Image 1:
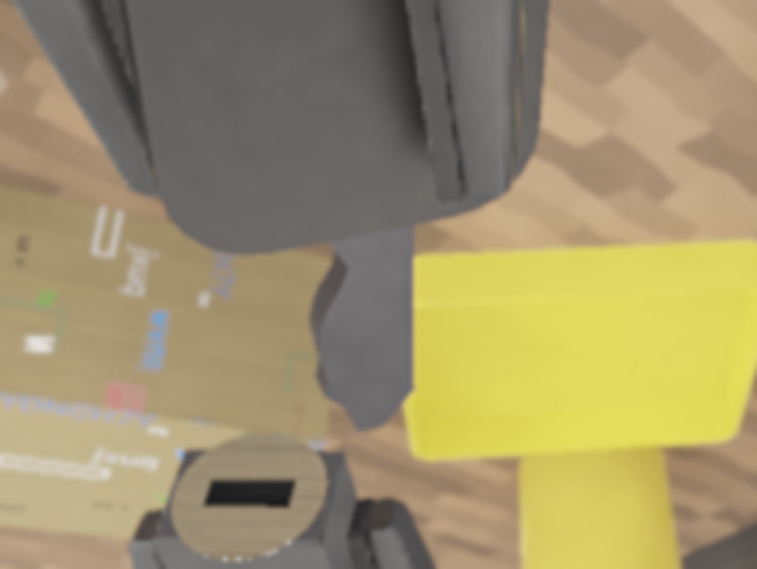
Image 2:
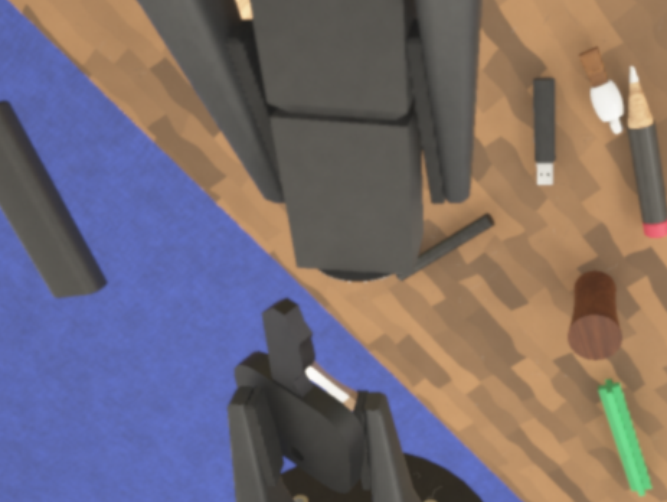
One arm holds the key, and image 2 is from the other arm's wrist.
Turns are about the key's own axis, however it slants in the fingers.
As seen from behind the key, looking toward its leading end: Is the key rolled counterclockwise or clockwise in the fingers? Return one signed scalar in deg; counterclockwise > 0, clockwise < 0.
29
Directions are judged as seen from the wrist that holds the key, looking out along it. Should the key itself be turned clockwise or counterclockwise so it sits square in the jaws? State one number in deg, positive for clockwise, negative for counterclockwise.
29
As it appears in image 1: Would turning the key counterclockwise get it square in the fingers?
no
